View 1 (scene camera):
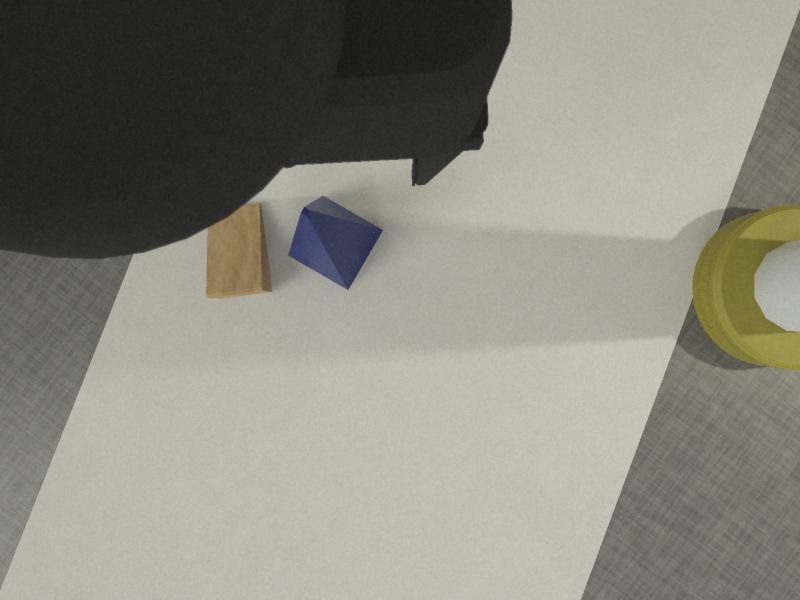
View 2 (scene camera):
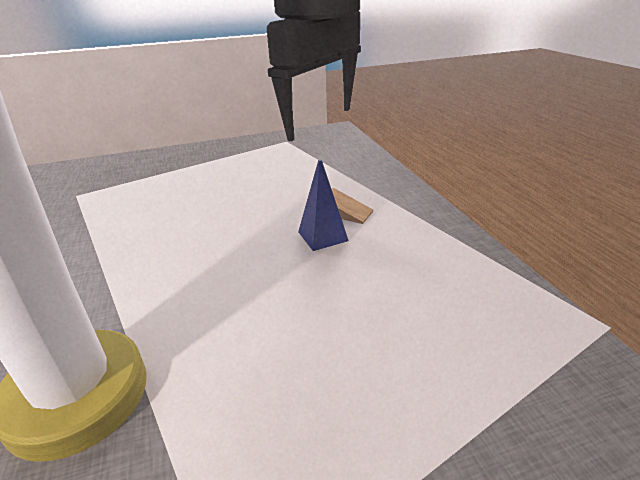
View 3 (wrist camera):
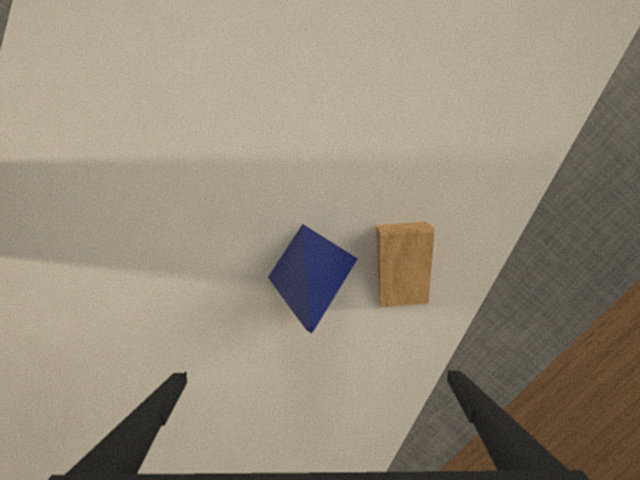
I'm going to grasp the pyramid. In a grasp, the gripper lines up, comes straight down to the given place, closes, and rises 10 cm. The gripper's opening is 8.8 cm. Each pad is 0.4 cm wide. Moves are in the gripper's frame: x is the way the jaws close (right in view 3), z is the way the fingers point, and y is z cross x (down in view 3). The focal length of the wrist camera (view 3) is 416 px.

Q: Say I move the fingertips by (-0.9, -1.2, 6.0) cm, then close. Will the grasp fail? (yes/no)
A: yes

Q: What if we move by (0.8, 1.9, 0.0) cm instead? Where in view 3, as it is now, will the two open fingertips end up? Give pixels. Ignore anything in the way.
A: (215, 424) and (466, 422)

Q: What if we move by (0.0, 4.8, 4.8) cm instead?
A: (225, 410) and (409, 409)

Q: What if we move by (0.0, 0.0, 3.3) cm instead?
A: (211, 332) and (422, 331)

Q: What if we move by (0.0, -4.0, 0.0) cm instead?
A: (177, 264) and (455, 262)

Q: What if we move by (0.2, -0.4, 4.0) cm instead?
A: (218, 316) and (423, 315)

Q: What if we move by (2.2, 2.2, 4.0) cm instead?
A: (267, 369) and (464, 368)
